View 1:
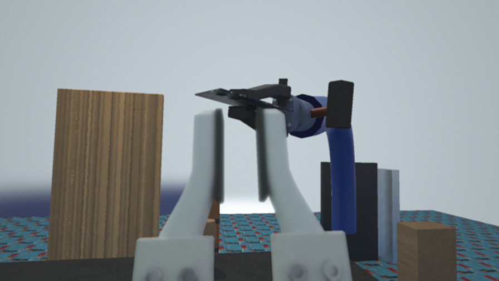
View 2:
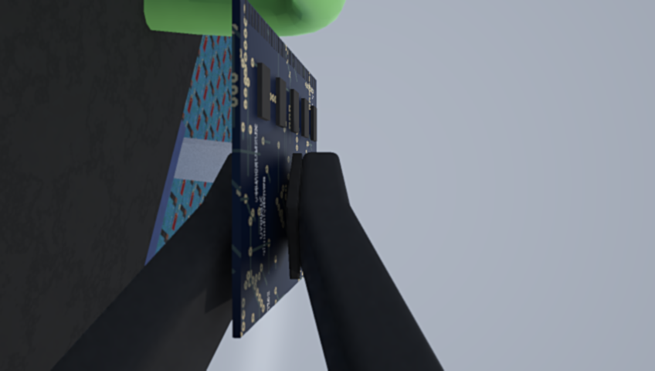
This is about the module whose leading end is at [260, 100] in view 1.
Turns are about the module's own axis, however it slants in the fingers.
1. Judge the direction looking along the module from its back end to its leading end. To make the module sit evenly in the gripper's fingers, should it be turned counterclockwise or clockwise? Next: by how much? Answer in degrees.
clockwise, 9°
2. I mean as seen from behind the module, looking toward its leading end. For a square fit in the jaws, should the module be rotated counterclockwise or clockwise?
clockwise
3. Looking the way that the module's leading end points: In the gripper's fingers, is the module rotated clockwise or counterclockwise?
counterclockwise
